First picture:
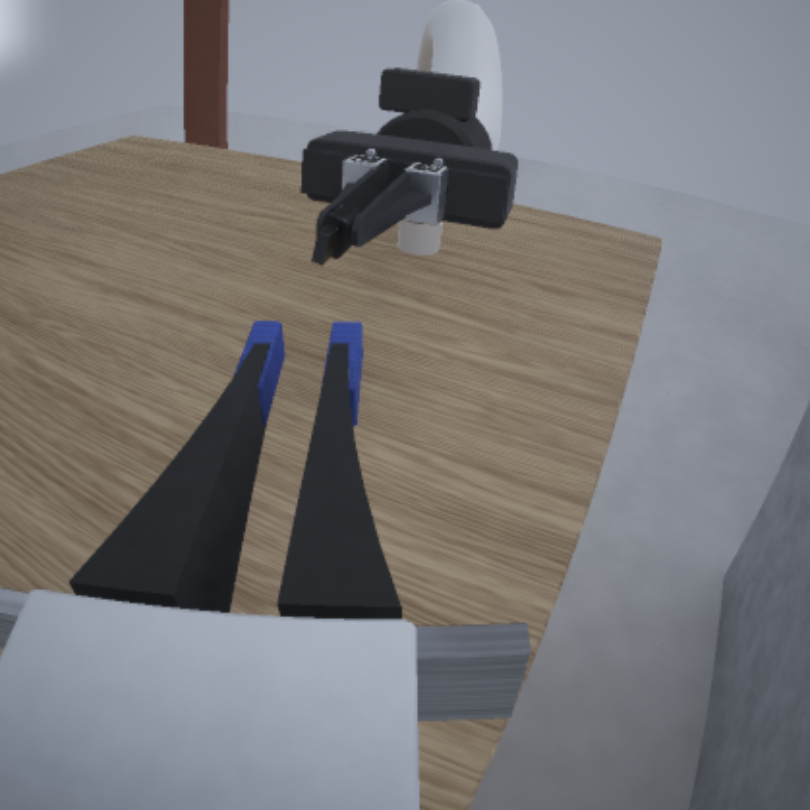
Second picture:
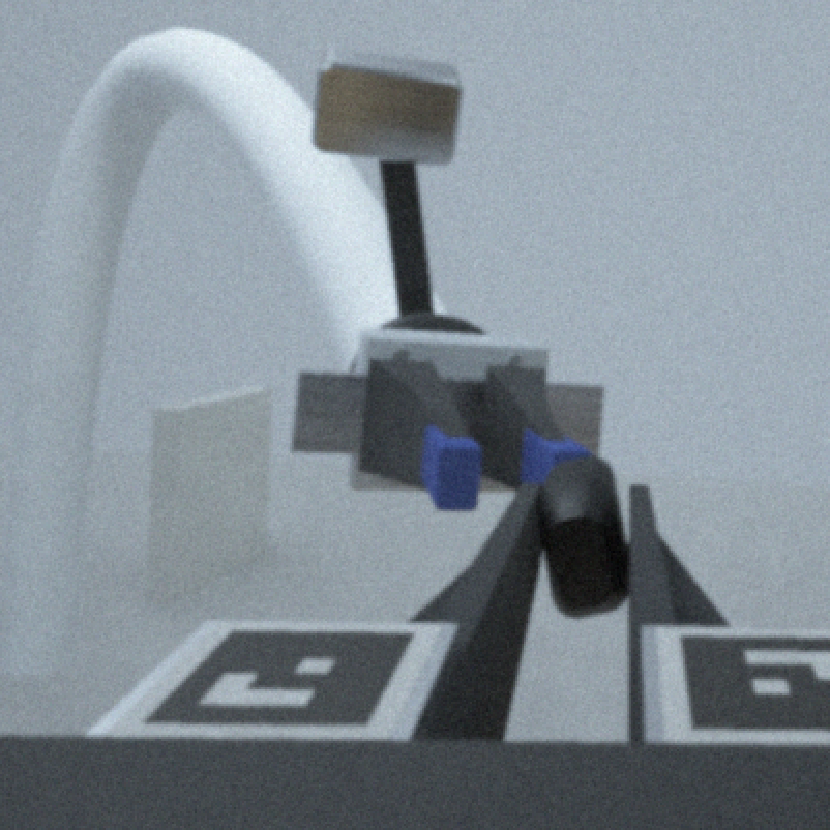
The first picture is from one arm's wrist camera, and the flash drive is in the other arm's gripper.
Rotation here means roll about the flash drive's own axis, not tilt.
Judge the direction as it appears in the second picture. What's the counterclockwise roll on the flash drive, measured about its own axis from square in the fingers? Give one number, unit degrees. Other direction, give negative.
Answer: 11.9
